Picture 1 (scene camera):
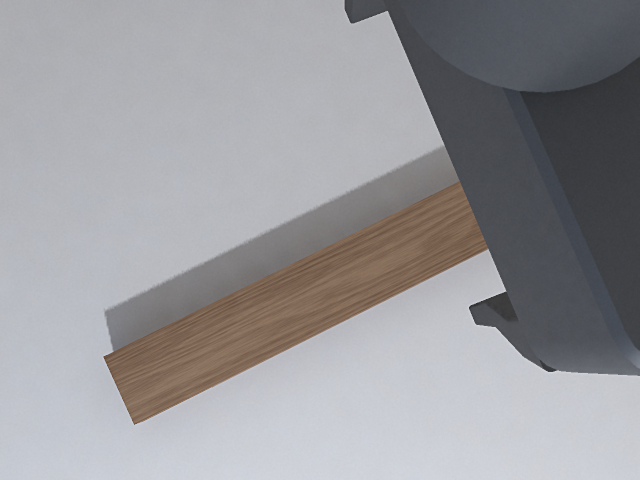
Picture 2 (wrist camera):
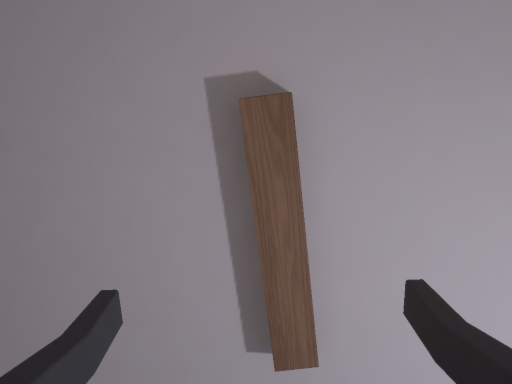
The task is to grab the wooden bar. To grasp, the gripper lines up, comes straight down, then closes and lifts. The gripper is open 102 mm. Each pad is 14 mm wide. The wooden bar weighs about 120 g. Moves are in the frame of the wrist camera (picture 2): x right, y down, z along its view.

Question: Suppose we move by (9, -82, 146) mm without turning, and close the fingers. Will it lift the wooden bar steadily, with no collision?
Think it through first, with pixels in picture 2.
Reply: Open fingertips: (201, 136) and (340, 131)
Their height above the table: 14 mm
Way in: clear.
The fingers overlap it by 9 mm from their tips.
Width at the pads: 37 mm
Once gripped, the pads press on it about 5° from head-on.
Weight: about 120 g
Center of mass: (281, 240), 85 mm horizontally from the middle of where it's gripped
The pads can hold that.
Answer: Yes
